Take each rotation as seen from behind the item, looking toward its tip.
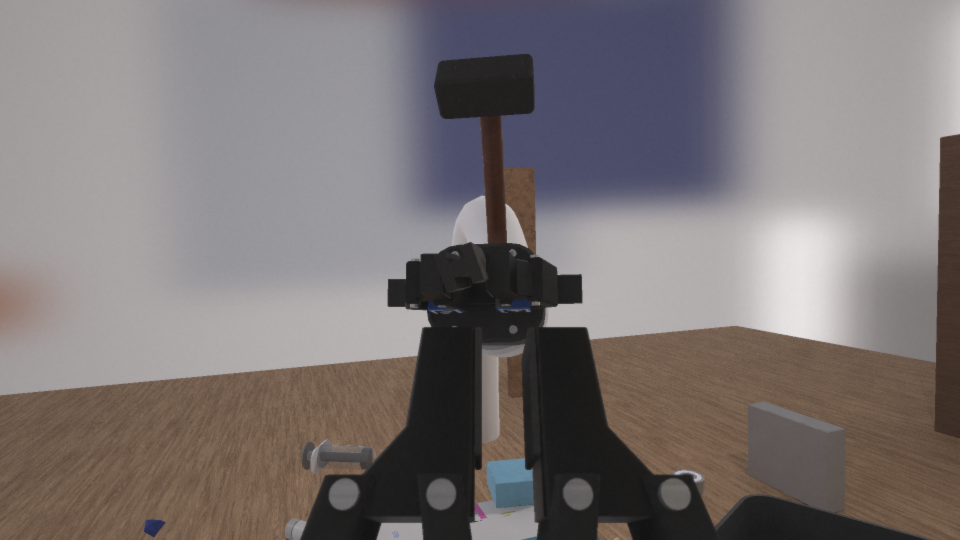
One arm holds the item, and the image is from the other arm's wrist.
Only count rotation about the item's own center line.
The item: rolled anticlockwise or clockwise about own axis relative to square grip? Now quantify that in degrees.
clockwise, 18.5°
